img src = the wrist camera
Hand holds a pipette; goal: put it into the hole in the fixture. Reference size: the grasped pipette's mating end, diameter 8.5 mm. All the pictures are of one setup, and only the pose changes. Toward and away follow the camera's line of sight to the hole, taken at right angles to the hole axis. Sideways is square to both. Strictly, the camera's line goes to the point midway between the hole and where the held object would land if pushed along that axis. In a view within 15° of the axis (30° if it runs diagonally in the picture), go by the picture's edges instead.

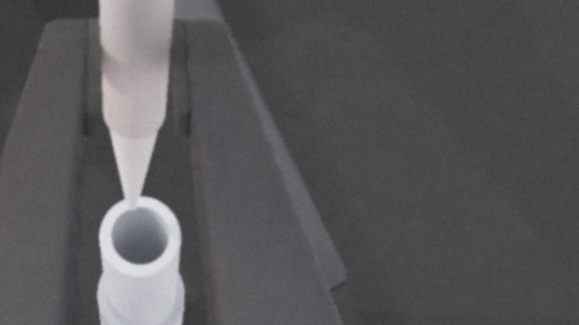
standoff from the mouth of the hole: 9 mm

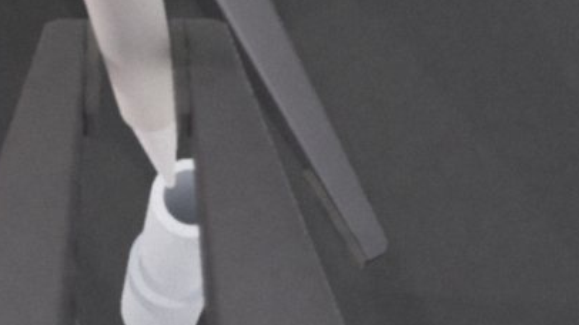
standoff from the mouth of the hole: 6 mm

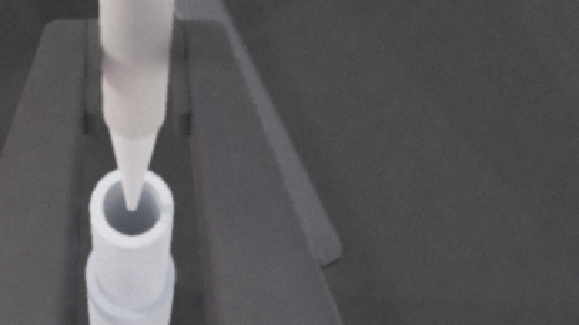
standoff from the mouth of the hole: 0 mm

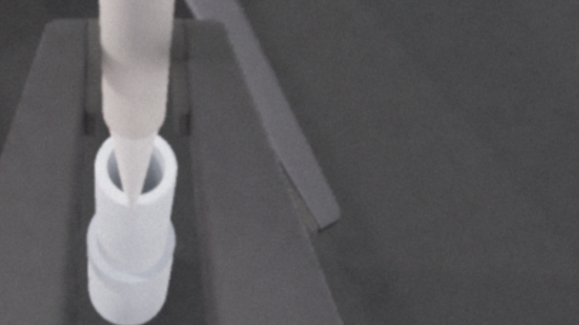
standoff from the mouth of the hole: 1 mm

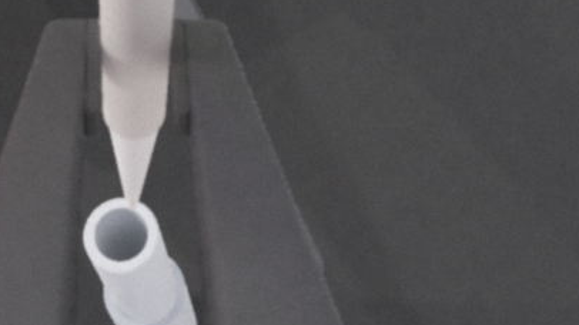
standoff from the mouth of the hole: 25 mm

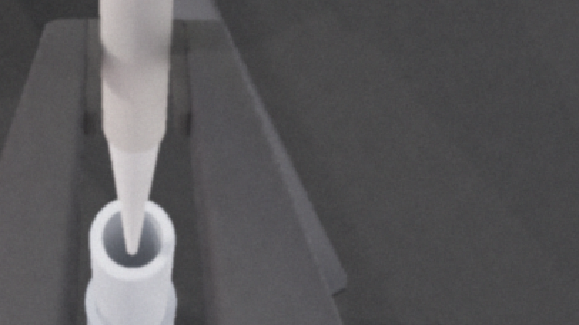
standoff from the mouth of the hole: 0 mm

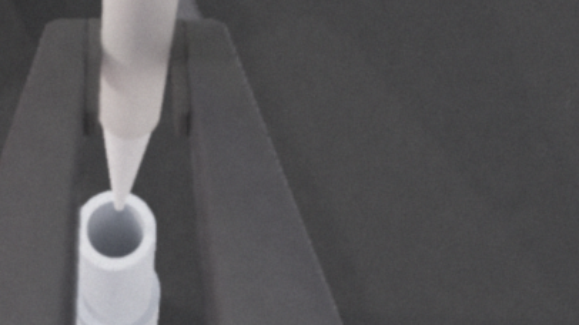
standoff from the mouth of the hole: 9 mm

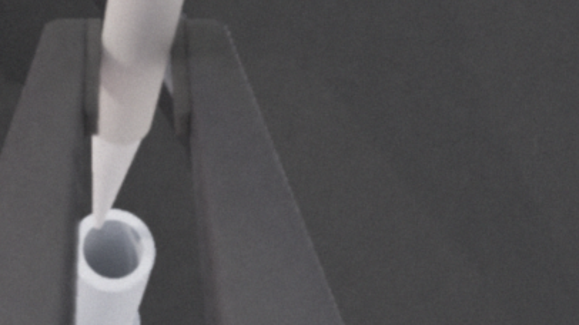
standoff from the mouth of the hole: 2 mm
